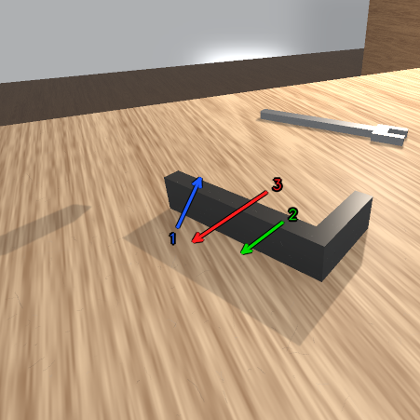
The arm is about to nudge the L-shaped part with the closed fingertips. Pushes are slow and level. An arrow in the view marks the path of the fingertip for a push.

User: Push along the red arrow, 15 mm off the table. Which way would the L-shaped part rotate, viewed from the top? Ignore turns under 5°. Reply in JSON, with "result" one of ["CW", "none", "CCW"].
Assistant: {"result": "CCW"}
